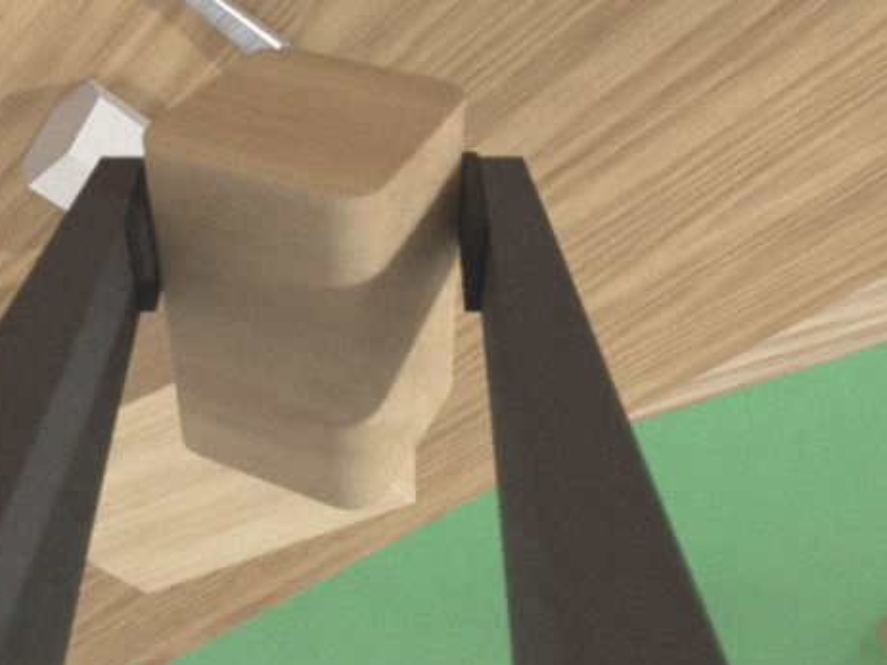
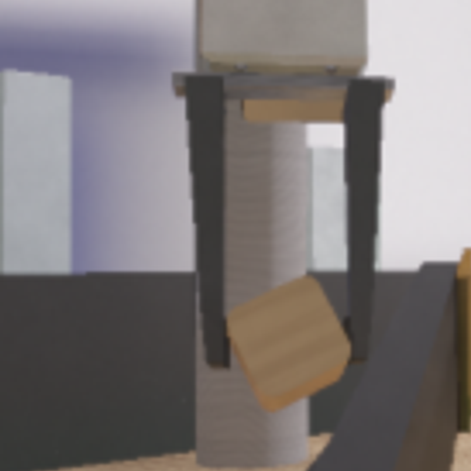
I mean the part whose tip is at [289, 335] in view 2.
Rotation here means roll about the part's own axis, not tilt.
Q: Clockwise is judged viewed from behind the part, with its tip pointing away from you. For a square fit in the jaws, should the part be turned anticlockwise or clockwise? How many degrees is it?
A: anticlockwise, 25.9°

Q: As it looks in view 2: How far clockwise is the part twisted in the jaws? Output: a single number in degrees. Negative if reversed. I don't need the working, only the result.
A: -25.9

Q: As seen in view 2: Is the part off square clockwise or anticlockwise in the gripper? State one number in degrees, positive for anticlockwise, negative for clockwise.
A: +25.9

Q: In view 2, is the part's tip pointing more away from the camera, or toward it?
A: toward

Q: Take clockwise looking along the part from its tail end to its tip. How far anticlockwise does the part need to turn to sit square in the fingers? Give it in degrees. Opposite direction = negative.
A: +25.9
